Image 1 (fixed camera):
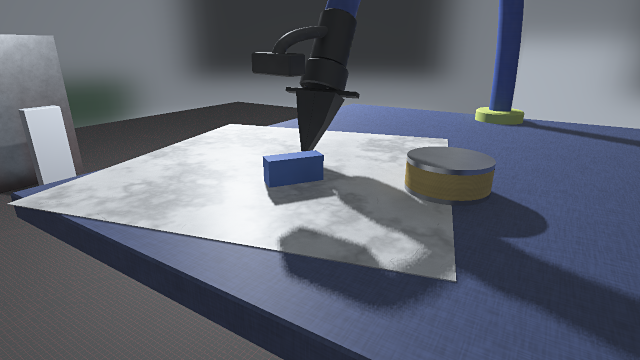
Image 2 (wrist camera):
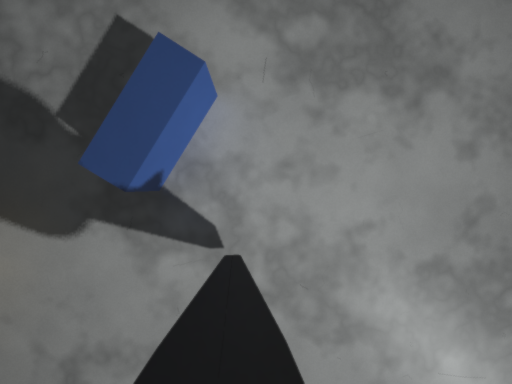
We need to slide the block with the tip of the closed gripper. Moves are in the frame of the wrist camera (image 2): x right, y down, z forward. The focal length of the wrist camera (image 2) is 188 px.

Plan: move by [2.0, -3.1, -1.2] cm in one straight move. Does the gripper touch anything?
No.

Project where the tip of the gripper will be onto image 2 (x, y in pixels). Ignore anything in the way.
[273, 201]

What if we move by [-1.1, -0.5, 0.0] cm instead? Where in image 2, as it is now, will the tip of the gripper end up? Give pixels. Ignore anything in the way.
[212, 251]
